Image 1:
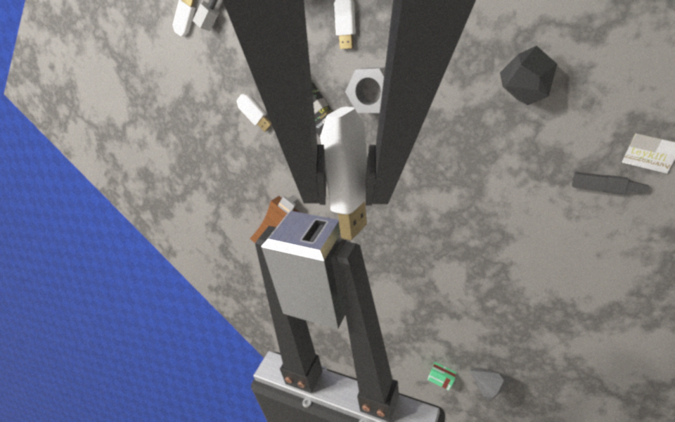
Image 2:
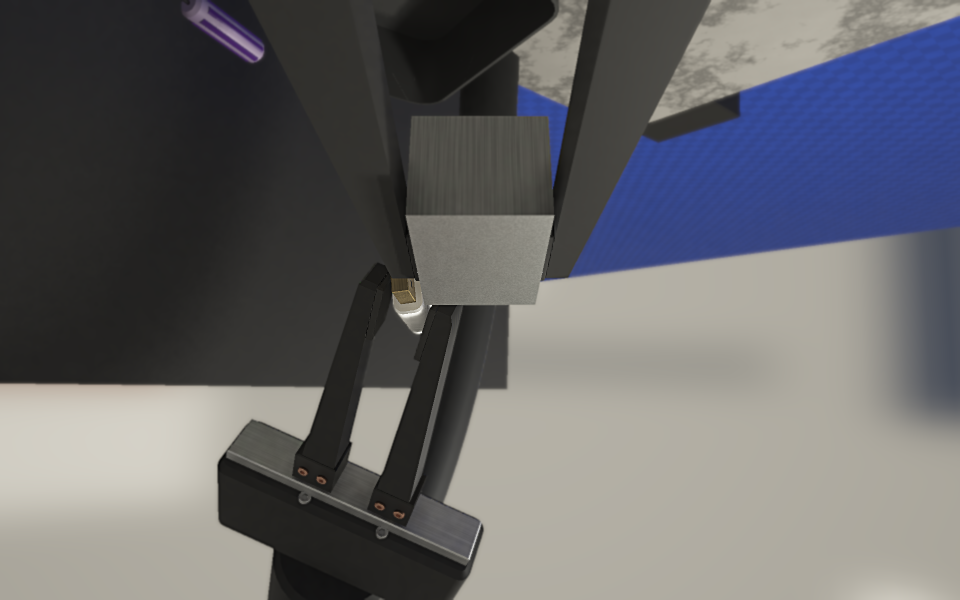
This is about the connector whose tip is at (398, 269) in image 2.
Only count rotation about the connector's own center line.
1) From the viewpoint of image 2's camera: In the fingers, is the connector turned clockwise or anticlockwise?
anticlockwise
